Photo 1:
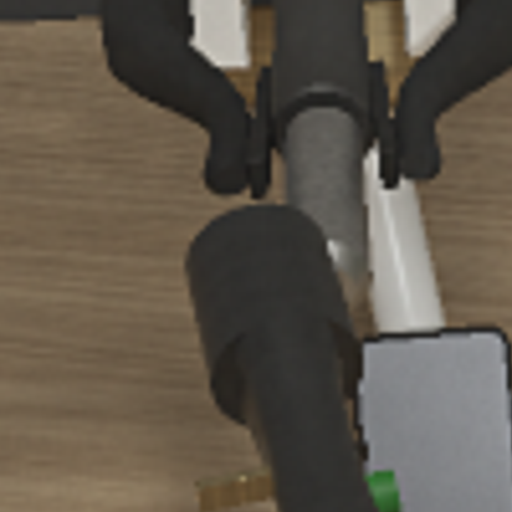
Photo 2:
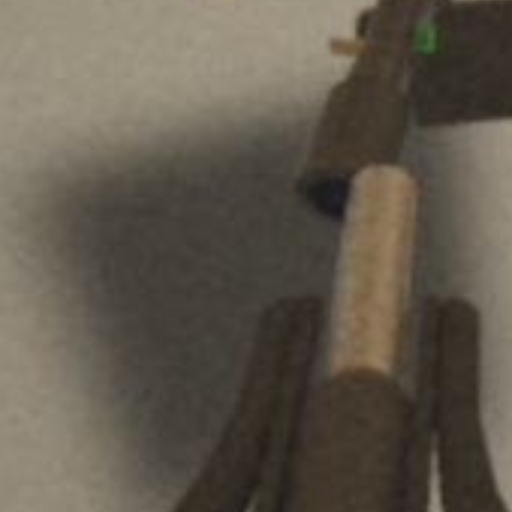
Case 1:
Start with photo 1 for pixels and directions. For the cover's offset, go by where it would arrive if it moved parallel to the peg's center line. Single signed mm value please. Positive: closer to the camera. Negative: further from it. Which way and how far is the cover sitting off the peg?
4.7
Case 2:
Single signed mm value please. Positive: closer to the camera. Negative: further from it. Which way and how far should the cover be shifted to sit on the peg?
-4.7
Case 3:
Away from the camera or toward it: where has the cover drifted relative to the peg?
Toward it
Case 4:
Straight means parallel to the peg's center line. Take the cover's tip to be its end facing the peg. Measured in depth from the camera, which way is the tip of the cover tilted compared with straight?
Toward the camera
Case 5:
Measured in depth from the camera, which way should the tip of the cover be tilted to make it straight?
Away from the camera
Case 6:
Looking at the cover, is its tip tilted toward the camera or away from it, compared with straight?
toward
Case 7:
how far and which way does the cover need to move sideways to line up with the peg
7.2 mm right
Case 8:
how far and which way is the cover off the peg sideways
7.2 mm left
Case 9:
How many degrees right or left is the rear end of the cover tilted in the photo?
10° right.
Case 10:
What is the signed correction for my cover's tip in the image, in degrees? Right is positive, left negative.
10°
